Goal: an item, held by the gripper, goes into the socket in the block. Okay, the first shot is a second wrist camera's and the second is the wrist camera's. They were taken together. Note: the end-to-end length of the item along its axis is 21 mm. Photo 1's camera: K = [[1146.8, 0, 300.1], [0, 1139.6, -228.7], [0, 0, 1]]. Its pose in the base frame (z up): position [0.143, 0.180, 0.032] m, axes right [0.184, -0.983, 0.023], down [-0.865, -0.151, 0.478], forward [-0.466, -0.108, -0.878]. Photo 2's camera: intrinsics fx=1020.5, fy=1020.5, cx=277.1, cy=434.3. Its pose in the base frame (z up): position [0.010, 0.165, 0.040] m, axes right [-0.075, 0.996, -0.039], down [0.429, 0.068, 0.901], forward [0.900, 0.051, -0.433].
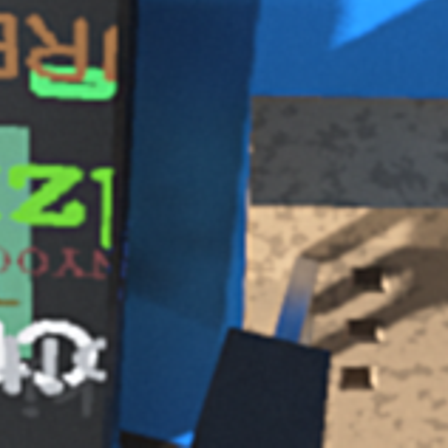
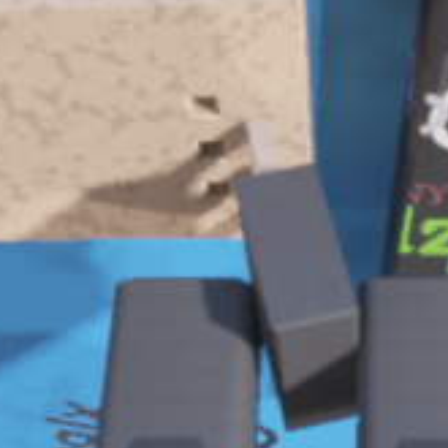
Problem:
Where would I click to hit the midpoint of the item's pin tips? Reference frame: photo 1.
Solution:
(303, 318)
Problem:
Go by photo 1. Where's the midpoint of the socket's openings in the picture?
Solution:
(363, 330)
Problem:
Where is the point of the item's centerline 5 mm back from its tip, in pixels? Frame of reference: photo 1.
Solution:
(284, 388)
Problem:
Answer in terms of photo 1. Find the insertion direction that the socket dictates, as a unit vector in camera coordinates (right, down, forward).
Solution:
[-0.02, -0.48, 0.88]
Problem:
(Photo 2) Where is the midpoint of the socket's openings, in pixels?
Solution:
(211, 152)
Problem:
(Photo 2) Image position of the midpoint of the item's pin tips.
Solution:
(261, 168)
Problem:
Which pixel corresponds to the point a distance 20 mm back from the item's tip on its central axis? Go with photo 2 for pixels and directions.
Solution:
(316, 369)
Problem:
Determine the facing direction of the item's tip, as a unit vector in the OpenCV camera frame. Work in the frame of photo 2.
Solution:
[-0.21, -0.87, 0.44]
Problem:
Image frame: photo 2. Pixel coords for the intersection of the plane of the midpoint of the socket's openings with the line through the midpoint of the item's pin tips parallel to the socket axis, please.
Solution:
(262, 165)
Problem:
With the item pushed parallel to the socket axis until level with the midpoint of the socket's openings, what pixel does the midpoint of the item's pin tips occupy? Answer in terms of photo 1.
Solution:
(303, 313)
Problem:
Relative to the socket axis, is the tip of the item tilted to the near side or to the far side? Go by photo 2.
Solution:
Far side
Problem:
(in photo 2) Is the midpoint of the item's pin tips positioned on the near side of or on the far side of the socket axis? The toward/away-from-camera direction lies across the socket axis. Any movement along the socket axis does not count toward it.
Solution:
Far side
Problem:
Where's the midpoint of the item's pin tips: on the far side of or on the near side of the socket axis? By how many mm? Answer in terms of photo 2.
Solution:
Far side, 1.1 mm
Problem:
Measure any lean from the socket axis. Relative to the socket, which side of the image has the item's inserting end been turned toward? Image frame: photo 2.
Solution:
Left
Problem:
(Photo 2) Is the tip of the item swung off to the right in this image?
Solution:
No.
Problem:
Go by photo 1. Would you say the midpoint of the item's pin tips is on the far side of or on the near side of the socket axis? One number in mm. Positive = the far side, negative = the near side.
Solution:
-2.1
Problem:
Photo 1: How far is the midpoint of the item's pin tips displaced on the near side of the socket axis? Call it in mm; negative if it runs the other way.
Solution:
+2.1
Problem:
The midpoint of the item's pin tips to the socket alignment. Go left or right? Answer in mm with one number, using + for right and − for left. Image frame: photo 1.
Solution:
+3.9
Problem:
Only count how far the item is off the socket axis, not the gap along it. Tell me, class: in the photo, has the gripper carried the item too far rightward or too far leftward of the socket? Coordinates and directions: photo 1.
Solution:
It has carried it too far leftward.
